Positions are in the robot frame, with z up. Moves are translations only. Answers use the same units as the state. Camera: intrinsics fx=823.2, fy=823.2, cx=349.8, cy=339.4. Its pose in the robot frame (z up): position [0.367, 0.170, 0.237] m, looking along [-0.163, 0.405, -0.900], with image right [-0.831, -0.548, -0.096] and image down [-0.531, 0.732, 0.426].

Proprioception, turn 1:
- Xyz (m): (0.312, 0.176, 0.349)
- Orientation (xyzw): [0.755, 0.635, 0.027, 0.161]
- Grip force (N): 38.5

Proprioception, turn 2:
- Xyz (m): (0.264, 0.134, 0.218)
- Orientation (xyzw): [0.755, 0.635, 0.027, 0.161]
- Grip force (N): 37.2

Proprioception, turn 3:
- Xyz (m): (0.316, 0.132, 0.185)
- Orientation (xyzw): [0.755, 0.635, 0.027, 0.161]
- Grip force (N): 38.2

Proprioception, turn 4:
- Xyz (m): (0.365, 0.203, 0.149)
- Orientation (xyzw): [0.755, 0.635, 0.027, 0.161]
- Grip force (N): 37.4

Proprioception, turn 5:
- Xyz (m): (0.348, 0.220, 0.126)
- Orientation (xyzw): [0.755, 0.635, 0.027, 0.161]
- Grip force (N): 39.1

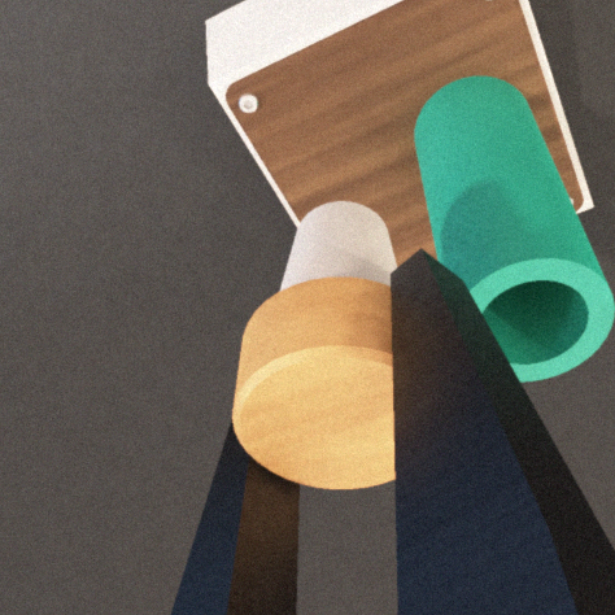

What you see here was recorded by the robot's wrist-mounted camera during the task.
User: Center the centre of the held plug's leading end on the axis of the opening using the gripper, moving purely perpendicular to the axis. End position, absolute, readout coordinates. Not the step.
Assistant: (0.306, 0.218, 0.115)

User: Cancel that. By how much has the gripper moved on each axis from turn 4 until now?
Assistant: (-0.017, 0.017, -0.023)

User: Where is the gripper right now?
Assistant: (0.348, 0.220, 0.126)

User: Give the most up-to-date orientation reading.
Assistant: [0.755, 0.635, 0.027, 0.161]

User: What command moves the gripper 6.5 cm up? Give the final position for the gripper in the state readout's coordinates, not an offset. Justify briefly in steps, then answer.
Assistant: Now at (0.348, 0.220, 0.126)
Move by (0.000, 0.000, 0.065)
x: 0.348 + 0.000 = 0.348
y: 0.220 + 0.000 = 0.220
z: 0.126 + 0.065 = 0.191
=> (0.348, 0.220, 0.191)
